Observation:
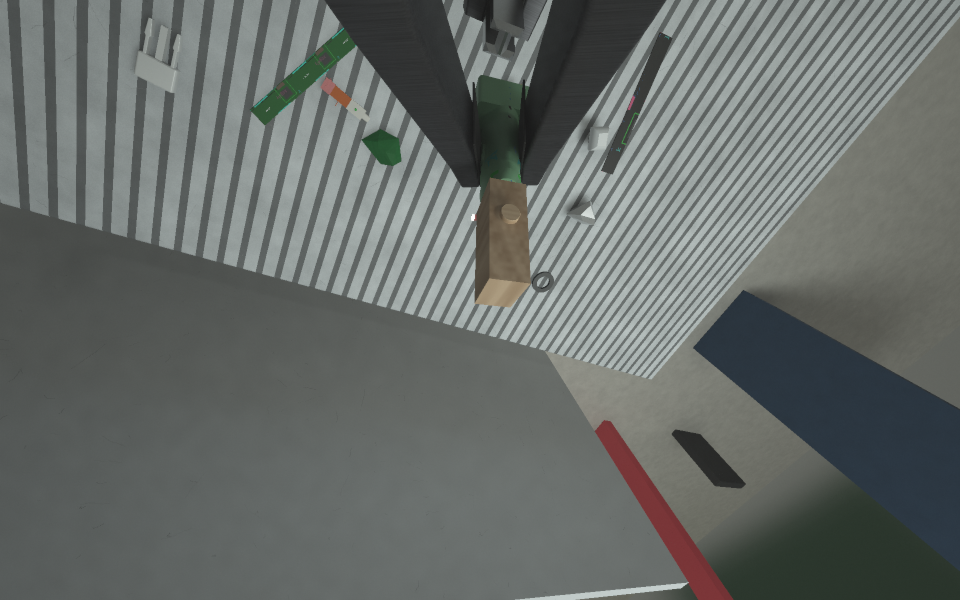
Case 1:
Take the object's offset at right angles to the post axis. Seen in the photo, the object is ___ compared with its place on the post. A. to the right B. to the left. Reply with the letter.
B

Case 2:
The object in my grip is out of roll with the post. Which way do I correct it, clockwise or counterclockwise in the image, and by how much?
Clockwise, by 5°.

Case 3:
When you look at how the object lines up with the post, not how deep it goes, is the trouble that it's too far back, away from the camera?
Yes

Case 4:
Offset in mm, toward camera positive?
-9 mm

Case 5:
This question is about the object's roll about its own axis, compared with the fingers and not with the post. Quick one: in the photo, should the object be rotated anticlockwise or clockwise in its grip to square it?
It should be rotated anticlockwise in its grip.

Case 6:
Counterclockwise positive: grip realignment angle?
+17°
